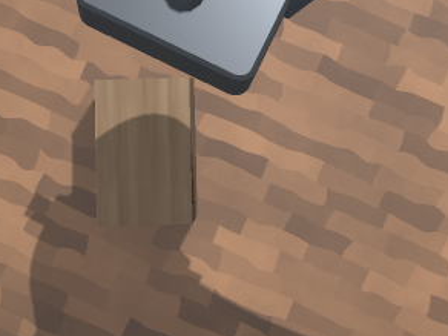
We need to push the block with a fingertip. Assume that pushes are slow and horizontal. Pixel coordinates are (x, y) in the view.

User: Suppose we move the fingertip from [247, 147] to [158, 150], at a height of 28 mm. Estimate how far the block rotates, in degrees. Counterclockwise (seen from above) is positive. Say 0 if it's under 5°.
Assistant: 0
